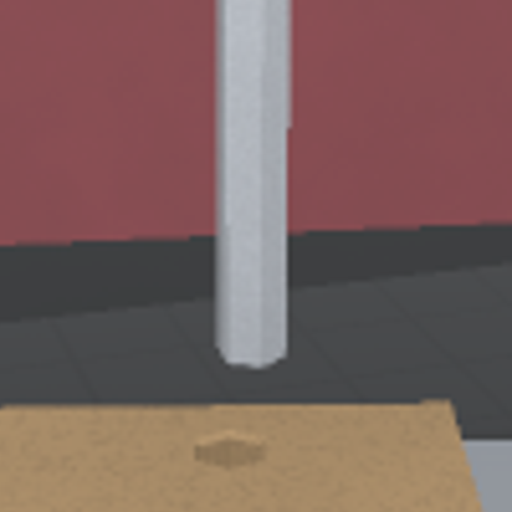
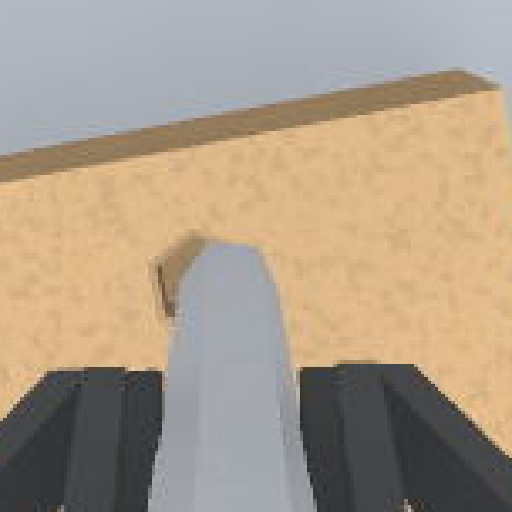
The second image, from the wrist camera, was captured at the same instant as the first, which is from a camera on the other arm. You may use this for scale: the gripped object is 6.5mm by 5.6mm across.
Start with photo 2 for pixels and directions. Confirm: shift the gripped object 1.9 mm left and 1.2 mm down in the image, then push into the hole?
No. Roll the gripped object 13° clockwise, as seen from its tail end. Then make that move, and guide it straight in.

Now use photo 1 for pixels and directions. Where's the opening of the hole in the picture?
(230, 449)

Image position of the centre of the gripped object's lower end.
(252, 356)

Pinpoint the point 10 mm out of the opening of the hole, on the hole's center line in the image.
(230, 354)

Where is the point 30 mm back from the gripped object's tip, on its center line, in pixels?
(252, 43)

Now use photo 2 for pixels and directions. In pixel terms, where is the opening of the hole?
(202, 284)

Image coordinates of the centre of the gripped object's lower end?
(229, 285)

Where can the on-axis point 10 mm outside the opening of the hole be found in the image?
(200, 305)

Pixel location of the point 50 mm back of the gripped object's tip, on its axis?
(231, 433)

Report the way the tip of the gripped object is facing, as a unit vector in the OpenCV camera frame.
[0.02, -0.11, 0.99]

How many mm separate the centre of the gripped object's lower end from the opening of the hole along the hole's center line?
9.5 mm

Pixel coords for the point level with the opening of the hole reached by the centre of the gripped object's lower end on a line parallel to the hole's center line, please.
(229, 267)

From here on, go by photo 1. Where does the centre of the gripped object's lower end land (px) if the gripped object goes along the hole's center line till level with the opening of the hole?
(251, 444)
